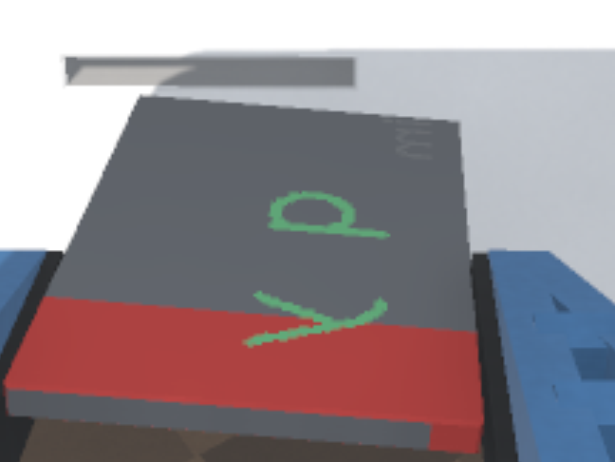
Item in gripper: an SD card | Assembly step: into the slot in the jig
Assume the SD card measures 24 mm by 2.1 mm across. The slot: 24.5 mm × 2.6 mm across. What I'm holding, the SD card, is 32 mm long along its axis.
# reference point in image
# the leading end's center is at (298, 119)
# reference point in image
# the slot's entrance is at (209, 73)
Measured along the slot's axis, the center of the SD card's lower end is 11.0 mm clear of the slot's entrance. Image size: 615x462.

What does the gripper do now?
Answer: Swing the SD card's tail end 5° nearer to the camera, pivoting on its leading end. Roll it 5° anticlockwise, as seen from its tail end. Move the SD card 7.8 mm to the left and 3.0 mm further from the camera. Then push it straight in.

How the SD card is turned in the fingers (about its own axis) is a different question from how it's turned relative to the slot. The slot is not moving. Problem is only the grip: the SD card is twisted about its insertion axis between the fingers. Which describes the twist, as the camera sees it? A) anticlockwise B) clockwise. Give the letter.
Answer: B

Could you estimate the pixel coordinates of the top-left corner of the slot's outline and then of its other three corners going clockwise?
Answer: (63, 59), (353, 59), (353, 88), (66, 87)

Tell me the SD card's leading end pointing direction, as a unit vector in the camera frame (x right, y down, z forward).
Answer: [0.03, -0.40, 0.92]

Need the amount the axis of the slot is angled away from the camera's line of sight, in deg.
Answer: 23

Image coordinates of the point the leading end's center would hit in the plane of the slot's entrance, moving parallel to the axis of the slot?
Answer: (308, 66)

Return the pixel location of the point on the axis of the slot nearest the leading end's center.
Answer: (188, 126)

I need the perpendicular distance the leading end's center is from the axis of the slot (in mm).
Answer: 8.4
